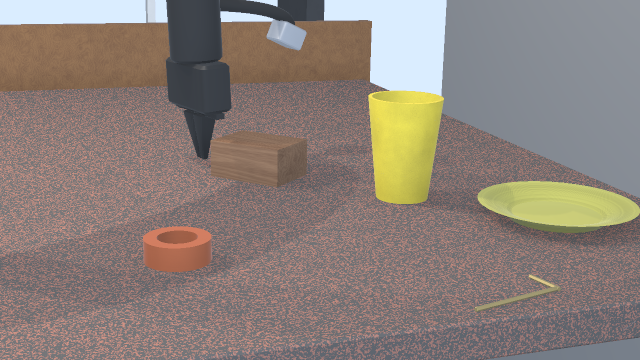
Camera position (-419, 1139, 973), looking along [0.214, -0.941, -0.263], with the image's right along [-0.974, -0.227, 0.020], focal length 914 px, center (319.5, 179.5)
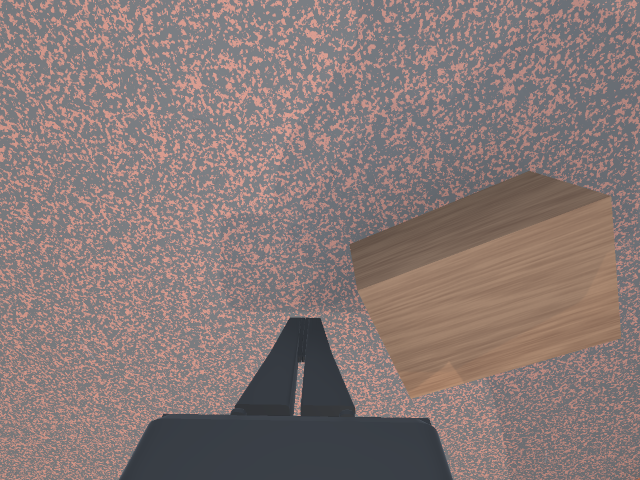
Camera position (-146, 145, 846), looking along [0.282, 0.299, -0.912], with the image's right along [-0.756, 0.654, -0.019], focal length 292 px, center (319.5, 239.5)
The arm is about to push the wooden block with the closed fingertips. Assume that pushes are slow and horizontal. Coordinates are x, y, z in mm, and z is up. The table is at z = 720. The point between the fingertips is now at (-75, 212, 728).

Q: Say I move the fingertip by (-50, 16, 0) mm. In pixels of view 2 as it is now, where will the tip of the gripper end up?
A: (405, 286)

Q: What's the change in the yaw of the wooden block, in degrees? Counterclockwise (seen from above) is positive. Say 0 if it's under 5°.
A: 0
